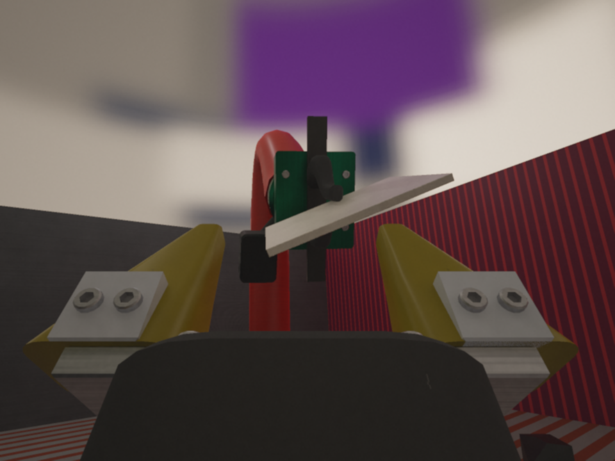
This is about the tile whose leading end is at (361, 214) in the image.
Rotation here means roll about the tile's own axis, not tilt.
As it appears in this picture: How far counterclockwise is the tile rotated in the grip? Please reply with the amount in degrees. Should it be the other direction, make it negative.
22
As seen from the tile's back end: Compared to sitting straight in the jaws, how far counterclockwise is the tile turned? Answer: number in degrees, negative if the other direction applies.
-22
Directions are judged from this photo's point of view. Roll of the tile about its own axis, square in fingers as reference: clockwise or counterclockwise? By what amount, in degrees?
22 degrees counterclockwise
